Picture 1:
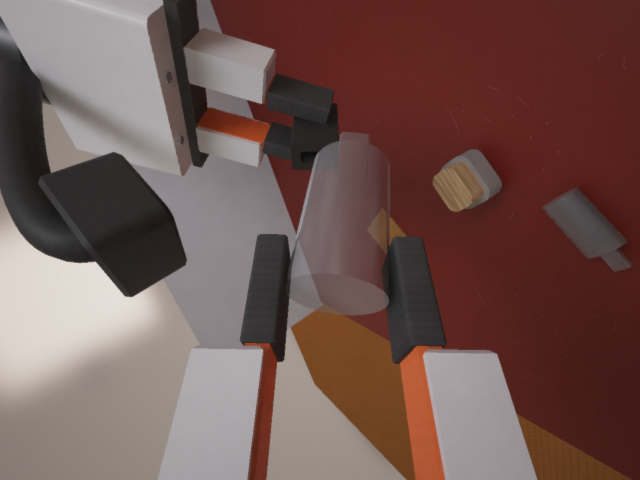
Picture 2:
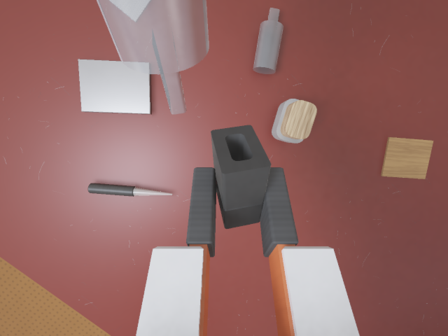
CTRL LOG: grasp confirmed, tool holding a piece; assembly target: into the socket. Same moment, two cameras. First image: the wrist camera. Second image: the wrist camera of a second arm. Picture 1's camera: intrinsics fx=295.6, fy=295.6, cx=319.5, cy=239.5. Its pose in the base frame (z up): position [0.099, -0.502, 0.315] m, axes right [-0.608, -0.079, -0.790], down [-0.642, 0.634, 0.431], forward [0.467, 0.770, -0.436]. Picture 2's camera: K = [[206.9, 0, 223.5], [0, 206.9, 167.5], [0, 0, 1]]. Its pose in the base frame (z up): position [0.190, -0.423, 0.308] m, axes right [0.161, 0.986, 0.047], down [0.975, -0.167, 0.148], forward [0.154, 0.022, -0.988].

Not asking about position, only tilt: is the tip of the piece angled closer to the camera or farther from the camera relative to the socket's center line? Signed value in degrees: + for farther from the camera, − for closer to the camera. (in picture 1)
1
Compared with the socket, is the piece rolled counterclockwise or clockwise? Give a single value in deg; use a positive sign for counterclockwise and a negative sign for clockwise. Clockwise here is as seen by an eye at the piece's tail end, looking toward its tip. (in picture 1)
0
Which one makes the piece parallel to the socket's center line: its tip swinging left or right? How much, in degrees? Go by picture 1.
7° left
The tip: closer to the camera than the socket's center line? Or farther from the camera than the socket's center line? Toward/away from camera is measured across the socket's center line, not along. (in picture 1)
Closer
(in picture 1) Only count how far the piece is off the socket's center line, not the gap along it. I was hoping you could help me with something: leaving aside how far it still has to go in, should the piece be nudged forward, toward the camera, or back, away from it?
back
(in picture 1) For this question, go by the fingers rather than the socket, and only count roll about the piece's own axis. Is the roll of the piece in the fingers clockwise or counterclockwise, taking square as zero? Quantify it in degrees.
0°
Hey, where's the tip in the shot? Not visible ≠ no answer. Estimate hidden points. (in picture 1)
(355, 138)
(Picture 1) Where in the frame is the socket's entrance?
(314, 157)
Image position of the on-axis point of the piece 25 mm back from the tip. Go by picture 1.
(350, 178)
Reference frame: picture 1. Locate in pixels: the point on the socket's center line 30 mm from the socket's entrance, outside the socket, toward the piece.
(313, 202)
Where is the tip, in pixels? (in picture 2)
(177, 103)
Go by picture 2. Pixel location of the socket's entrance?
(238, 146)
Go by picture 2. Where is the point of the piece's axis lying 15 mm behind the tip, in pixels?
(168, 61)
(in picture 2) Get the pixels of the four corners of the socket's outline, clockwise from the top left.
(224, 135), (243, 132), (254, 158), (232, 162)
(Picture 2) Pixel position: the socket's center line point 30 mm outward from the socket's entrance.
(241, 52)
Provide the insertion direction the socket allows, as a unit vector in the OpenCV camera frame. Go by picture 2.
[0.03, 0.69, 0.73]
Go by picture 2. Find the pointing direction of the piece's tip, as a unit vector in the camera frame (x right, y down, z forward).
[0.01, 0.59, 0.81]
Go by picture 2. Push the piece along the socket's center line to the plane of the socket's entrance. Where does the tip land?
(182, 125)
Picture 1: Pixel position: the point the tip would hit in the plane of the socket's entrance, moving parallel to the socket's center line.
(354, 125)
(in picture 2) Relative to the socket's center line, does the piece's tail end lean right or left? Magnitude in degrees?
0°
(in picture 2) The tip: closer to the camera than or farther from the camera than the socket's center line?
Farther
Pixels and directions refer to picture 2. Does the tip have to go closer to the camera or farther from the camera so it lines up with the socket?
Closer
